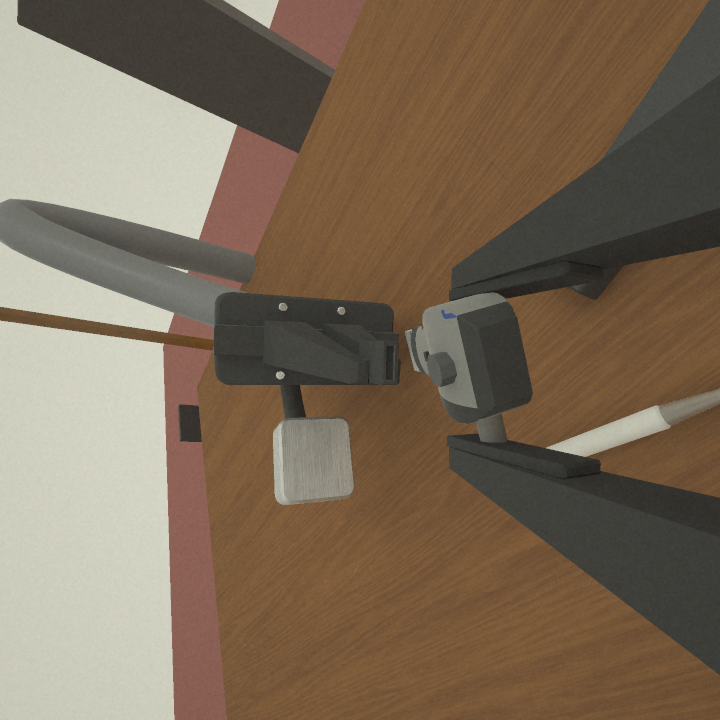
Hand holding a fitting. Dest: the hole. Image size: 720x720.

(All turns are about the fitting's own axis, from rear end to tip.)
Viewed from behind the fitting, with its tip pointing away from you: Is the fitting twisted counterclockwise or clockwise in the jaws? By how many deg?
17 degrees counterclockwise
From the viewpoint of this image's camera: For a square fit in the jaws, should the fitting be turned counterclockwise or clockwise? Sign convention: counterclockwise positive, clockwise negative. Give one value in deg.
-17
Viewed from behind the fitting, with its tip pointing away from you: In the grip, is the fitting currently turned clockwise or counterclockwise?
Counterclockwise
